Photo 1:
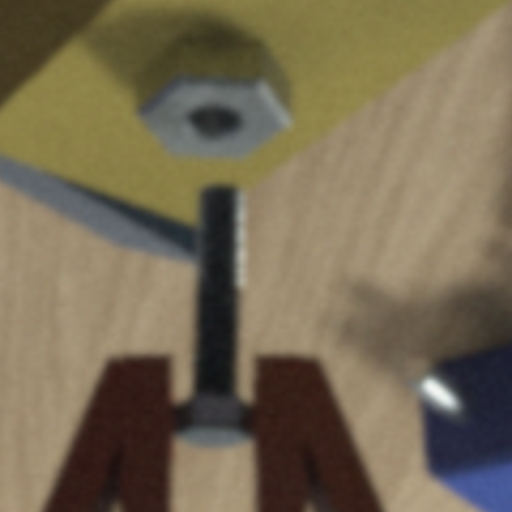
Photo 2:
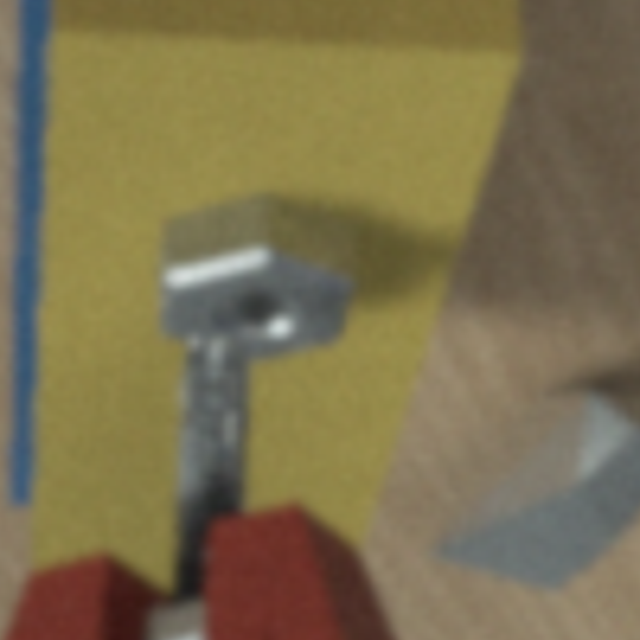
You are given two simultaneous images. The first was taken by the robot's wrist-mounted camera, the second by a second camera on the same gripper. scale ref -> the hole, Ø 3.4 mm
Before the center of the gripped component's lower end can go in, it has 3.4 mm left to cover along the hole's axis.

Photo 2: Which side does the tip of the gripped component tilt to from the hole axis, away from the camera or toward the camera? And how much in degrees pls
away, 7.1°
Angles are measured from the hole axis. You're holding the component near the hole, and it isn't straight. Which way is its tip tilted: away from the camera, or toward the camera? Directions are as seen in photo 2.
away
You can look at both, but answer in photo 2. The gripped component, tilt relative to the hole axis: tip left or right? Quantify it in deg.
right, 2.1°
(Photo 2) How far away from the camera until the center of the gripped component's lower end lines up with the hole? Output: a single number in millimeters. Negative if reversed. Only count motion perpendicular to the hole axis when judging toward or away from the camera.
2
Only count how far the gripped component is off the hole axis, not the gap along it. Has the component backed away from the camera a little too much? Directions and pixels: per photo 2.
No
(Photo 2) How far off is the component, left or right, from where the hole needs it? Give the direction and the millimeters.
2 mm left
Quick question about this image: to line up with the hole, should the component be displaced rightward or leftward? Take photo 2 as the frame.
It should be displaced rightward.
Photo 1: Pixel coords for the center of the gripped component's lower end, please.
[221, 191]
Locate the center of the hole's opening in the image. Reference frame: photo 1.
[213, 123]
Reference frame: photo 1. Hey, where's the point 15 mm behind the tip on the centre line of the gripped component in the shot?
[213, 418]
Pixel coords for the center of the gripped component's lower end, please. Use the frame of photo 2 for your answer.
[217, 356]
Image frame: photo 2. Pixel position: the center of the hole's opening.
[255, 315]
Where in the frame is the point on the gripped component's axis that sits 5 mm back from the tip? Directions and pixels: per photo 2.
[213, 448]
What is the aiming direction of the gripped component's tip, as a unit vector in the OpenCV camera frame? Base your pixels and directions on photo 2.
[0.04, -0.83, 0.55]
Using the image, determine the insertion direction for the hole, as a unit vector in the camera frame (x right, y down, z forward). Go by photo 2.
[0.00, -0.90, 0.44]
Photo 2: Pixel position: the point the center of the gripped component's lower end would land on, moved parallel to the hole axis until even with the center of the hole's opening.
[217, 291]
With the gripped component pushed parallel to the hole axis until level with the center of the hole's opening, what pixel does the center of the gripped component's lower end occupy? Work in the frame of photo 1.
[221, 146]
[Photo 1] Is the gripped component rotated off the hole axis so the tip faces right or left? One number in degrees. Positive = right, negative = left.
1.8
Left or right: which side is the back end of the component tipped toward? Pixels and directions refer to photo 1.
Left
